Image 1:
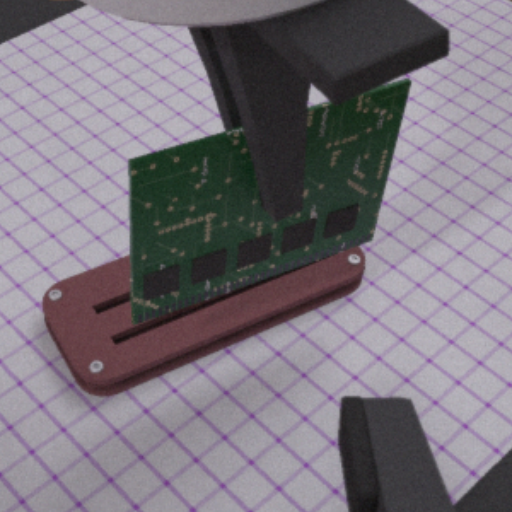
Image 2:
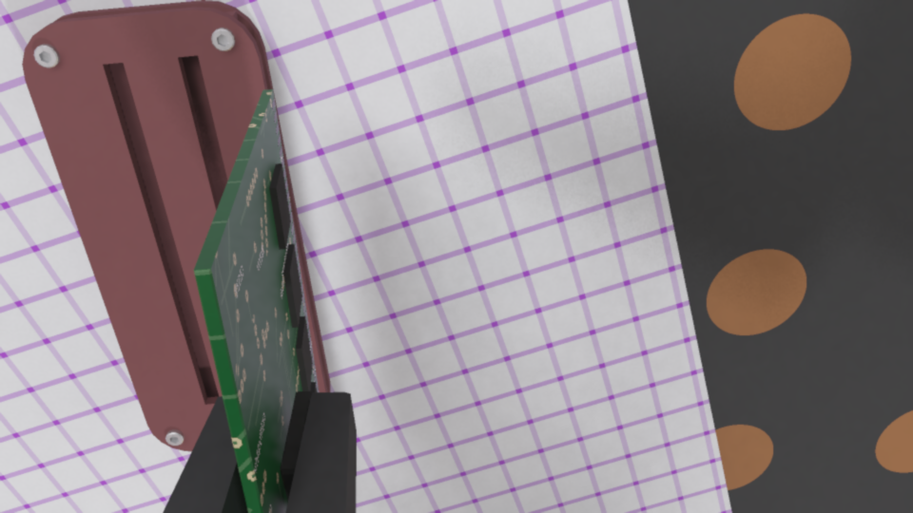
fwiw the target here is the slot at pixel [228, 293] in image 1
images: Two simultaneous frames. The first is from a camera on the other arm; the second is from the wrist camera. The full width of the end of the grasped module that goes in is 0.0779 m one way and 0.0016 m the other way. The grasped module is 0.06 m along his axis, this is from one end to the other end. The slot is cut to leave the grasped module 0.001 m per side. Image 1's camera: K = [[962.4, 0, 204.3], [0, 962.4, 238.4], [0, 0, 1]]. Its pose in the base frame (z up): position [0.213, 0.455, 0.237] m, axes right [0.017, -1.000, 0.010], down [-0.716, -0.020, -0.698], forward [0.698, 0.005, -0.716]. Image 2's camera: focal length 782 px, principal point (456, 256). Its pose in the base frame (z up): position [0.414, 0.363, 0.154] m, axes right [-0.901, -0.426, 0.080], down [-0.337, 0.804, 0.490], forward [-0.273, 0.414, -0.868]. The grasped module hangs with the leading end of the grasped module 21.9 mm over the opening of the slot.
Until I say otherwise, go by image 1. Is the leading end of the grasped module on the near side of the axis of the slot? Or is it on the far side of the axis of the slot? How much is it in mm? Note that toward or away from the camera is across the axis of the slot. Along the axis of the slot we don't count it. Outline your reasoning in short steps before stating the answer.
Image 1: leading end at (257, 279), slot at (228, 293)
Image 2: leading end at (300, 297), slot at (234, 247)
Let g be the gap along the axis, d the offset away from image 1's camera, and s the offset to the right in image 1
s ≈ 8.2 mm
In image 1 it looks 4.3 mm out along the axis: 0.66 g + 0.75 d - 0.02 s = 4.3
In image 2 it looks 13.9 mm across the axis (right is positive): -1.0 d + 0.08 s = 13.9
Solving: g = 21.8 mm, d = -13.2 mm
Final answer: 13.2 mm to the near side
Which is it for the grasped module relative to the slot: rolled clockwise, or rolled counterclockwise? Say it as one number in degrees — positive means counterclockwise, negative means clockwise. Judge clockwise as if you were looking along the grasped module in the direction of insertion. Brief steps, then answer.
Across its leading end, its midline runs from (138, 321) to (365, 241)
Matched to the slot, that would run from (140, 325) to (363, 238)
So it's rolled about 2° clockwise
Final answer: -2
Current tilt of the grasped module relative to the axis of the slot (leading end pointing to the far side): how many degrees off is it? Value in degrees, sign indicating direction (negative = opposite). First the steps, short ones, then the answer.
If it were straight, the grasped module would be seen about 42° from end-on
It's seen about 41° from end-on
Its rear end leans 42 - 41 = 1° to the near side, so its leading end points to the far side
Final answer: 1
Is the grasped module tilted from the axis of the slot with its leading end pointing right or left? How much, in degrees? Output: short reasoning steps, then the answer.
Leading end at (257, 279)
20 mm back along its center line: (263, 231)
If it were straight, that would be at (260, 230)
The difference has a component of 2.5 px right
At about 3.68 px/mm, that's 2.5 / 3.68 = 0.7 mm
Its rear end leans asin(0.7 / 20) = 2° that way, so its leading end points left
Final answer: 2 deg left
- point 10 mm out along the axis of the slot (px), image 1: (229, 271)
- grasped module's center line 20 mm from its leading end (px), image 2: (292, 360)
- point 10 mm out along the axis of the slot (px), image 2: (226, 272)
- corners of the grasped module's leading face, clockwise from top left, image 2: (264, 100), (274, 99), (328, 450), (320, 451)
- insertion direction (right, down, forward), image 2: [-0.08, -0.49, 0.87]
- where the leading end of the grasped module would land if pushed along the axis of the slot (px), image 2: (310, 240)
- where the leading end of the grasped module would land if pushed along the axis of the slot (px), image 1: (253, 327)
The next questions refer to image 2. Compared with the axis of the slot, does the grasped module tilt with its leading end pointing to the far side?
yes
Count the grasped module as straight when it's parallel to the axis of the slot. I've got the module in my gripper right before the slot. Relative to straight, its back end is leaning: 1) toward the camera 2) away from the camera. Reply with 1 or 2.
1
